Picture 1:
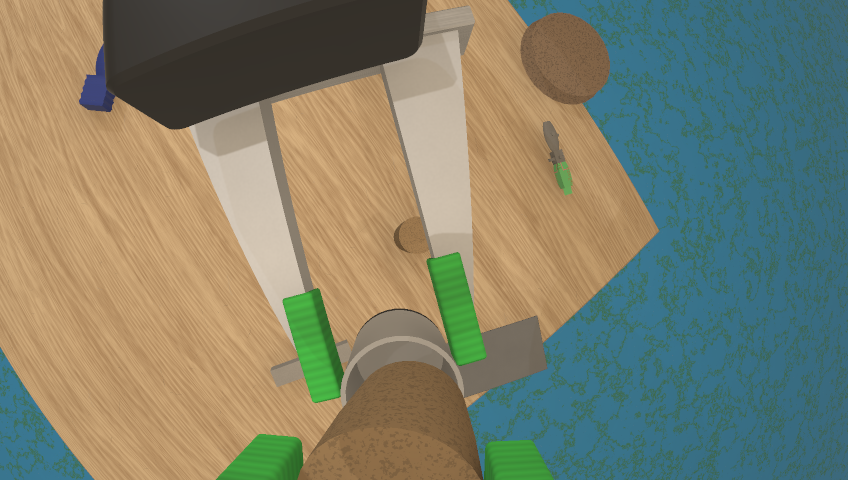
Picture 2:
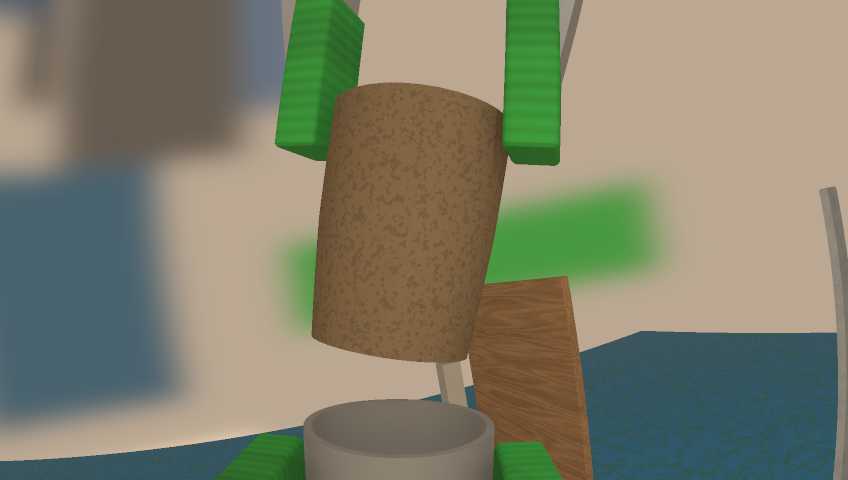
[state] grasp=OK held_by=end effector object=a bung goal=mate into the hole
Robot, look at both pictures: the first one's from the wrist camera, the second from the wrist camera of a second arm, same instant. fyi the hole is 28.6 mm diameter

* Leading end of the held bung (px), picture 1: (410, 412)
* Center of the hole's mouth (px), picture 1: (402, 395)
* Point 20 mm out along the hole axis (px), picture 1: (404, 426)
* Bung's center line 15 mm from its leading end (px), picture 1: (403, 443)
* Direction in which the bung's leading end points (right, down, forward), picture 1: [0.06, -0.07, 1.00]
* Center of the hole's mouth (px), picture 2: (398, 423)
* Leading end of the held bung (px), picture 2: (389, 345)
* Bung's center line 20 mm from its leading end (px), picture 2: (407, 222)
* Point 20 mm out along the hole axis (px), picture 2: (399, 302)
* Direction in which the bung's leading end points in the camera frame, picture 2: [-0.14, 0.99, -0.09]
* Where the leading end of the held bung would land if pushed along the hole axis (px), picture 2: (389, 423)
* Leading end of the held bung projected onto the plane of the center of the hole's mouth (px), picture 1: (408, 393)

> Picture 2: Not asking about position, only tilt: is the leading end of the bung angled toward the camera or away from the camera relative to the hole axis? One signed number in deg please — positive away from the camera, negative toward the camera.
0

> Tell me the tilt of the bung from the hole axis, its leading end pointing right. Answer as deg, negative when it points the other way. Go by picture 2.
-8

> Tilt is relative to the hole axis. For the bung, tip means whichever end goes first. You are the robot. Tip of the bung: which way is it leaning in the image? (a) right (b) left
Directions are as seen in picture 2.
b

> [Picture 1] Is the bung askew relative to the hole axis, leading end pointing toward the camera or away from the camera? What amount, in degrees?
3° toward
